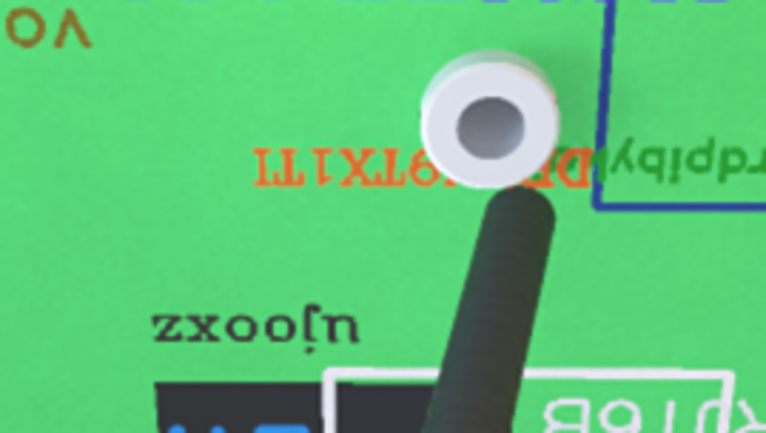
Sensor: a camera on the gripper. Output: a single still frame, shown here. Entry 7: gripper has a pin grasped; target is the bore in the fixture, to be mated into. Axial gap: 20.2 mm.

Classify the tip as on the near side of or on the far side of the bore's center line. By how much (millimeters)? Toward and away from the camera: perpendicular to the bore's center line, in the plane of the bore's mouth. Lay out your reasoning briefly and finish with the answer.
Tip at (520, 217), bore at (490, 128)
Gap along the axis ≈ 20.2 mm
Pushed straight in, it lands at (505, 102)
Its miss has a component of 23.8 px to the near side
Scale that way ≈ 10.99 px/mm
Offset = 23.8 / 10.99 = 2.2 mm
So: near side, 2.2 mm
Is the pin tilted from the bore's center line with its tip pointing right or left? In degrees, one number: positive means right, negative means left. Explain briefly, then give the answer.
Tip at (520, 217)
20 mm back along its center line: (483, 365)
If it were straight, that would be at (538, 361)
The difference has a component of 55.0 px left
At about 15.43 px/mm, that's 55.0 / 15.43 = 3.6 mm
Its back end leans asin(3.6 / 20) = 10° that way, so its tip points right
So: 10
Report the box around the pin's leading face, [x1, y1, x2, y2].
[484, 185, 556, 248]
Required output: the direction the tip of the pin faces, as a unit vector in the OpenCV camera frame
[0.19, -0.55, 0.82]
